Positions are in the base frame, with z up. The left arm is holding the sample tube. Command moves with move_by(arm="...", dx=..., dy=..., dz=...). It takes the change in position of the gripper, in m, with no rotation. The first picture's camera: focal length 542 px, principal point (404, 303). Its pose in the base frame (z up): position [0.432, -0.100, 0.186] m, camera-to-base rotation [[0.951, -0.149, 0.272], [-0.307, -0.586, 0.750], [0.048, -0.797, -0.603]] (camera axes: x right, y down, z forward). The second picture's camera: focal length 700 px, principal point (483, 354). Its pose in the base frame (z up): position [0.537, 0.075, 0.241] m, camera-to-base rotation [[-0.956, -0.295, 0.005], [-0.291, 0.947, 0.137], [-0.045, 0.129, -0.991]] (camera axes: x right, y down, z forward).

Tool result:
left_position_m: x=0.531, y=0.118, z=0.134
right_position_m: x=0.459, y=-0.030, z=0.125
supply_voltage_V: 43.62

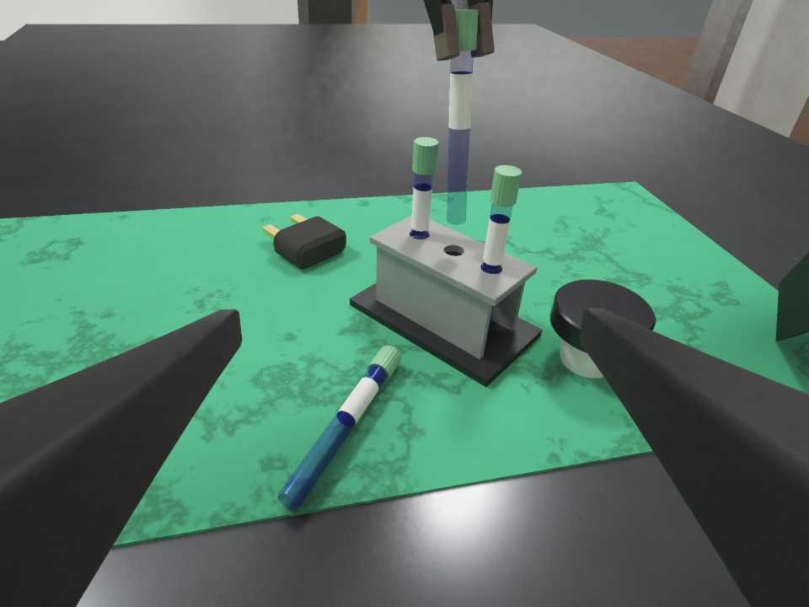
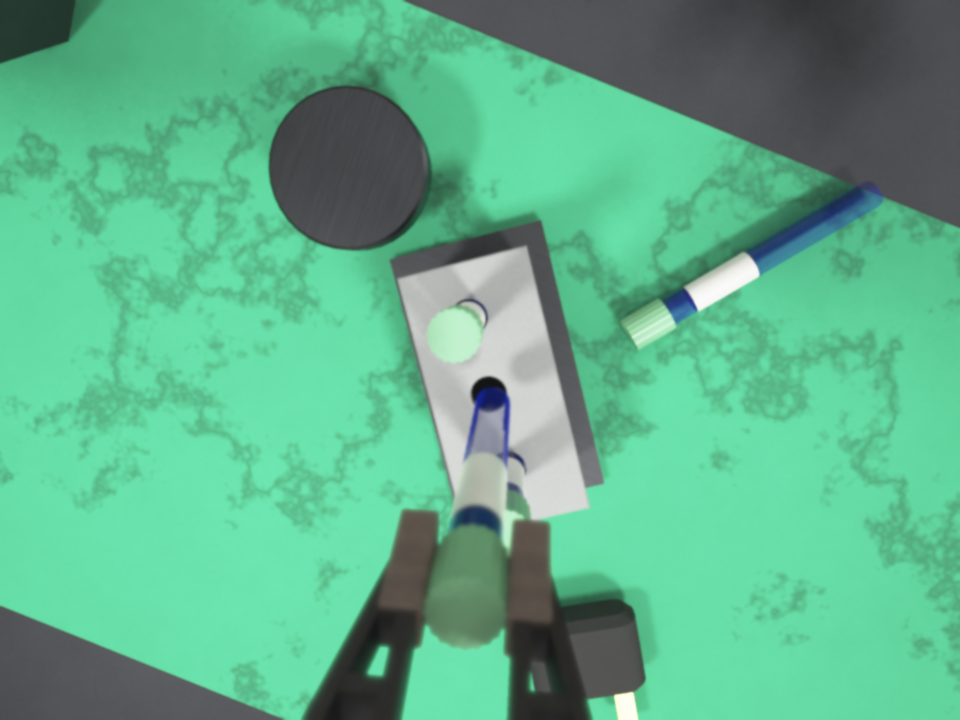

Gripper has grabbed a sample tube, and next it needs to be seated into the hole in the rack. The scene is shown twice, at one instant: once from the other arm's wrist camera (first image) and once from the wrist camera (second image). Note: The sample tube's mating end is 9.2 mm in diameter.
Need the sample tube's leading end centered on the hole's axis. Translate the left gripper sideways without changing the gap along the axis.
move_by(arm="left", dx=0.001, dy=0.001, dz=0.000)
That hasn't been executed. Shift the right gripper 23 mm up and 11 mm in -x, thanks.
move_by(arm="right", dx=-0.011, dy=0.000, dz=0.023)
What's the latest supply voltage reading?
43.62 V
